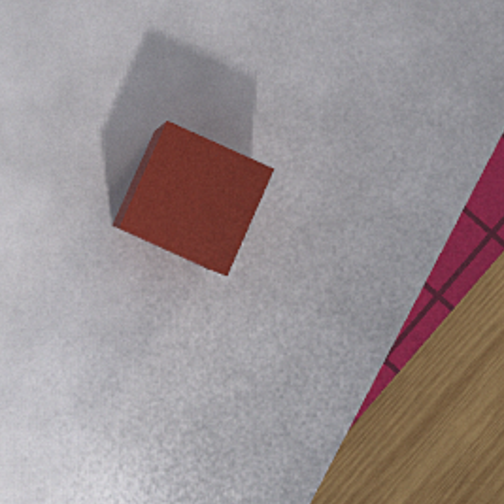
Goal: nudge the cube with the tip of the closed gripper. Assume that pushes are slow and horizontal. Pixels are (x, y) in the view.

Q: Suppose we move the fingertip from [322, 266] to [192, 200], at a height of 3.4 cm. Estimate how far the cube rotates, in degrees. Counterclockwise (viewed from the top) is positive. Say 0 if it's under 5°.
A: 0
